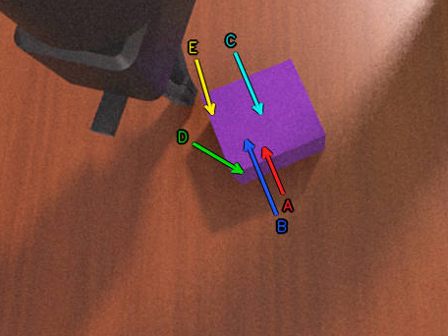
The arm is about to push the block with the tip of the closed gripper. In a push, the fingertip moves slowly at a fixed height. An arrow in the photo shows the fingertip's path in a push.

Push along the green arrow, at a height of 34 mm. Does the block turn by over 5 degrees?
Yes.
